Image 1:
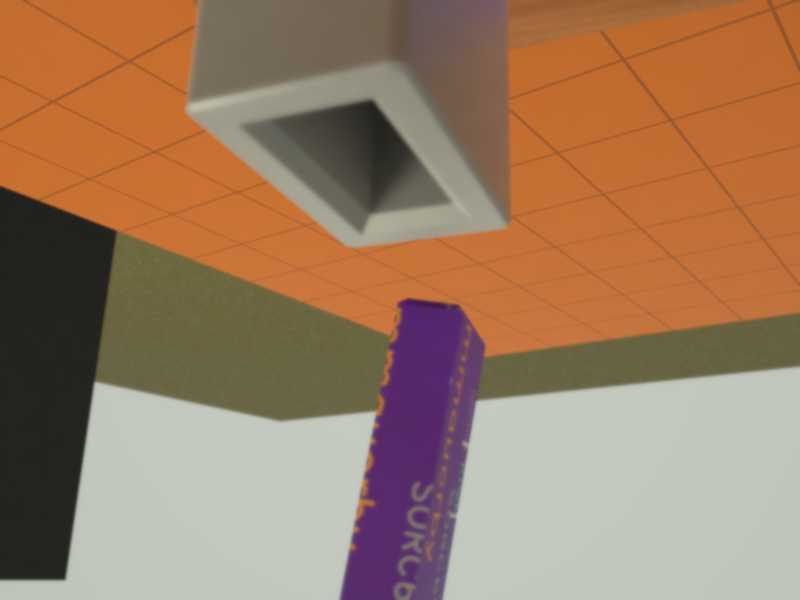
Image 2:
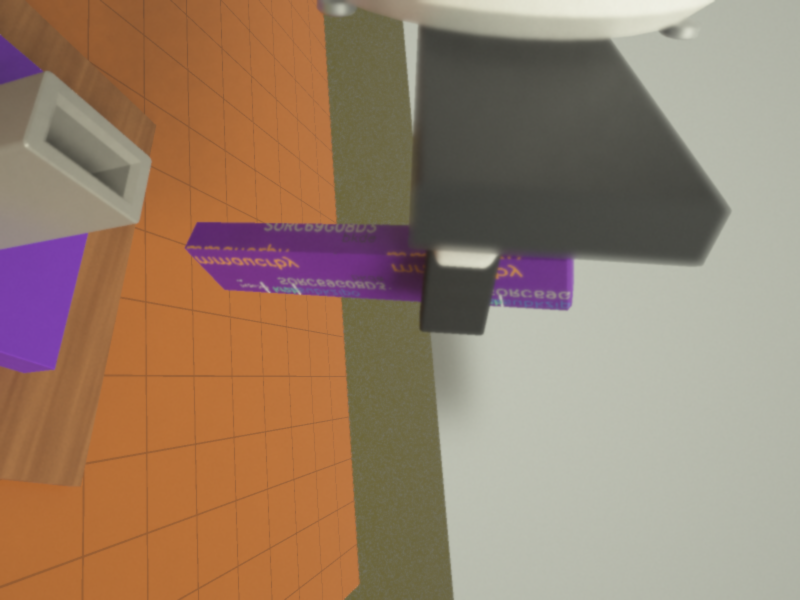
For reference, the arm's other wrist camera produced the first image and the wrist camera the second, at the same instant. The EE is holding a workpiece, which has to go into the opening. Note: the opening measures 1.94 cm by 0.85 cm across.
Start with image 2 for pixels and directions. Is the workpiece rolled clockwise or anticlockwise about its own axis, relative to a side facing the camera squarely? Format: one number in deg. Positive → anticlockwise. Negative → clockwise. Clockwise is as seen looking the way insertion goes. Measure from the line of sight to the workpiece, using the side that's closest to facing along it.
-33.4

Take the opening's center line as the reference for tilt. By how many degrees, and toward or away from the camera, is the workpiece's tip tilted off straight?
5.5 degrees, away from the camera.

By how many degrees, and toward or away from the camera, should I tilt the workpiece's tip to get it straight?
5.5 degrees, toward the camera.

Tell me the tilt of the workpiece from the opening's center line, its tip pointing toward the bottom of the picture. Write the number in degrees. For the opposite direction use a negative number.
-9.0

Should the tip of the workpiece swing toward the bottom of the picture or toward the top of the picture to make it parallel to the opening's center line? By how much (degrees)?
9.0° down

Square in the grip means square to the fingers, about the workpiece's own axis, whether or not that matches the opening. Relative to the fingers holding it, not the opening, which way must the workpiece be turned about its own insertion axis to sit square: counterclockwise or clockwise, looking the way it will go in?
Clockwise

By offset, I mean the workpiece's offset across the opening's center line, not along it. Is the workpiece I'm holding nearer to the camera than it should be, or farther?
It's farther than it should be.

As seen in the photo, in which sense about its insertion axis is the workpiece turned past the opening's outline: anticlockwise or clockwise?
clockwise
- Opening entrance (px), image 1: (369, 178)
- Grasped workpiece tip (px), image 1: (446, 318)
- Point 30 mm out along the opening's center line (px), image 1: (352, 556)
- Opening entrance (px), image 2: (97, 152)
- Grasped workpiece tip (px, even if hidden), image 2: (208, 257)
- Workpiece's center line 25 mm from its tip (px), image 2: (295, 260)
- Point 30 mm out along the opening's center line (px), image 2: (227, 121)
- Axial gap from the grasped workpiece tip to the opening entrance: 1.1 mm
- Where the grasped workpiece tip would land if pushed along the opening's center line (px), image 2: (204, 257)
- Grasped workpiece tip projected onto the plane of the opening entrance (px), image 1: (446, 310)
